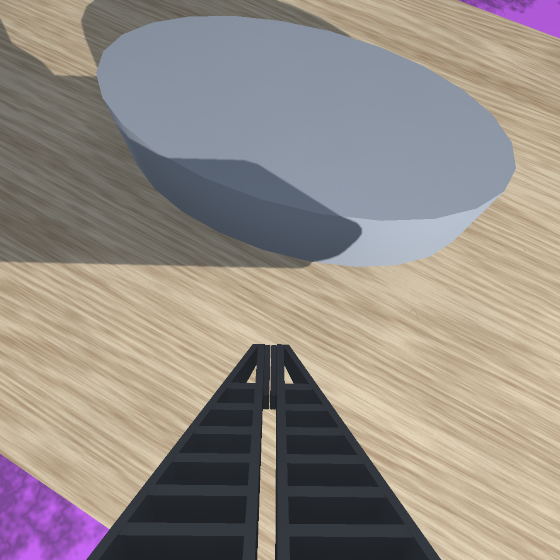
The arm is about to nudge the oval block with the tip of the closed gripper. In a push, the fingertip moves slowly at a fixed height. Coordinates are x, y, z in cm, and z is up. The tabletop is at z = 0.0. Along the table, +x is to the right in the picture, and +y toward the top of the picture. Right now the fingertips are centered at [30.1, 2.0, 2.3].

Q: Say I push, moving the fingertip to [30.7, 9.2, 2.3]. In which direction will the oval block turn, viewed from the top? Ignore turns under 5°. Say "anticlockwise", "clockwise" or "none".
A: none
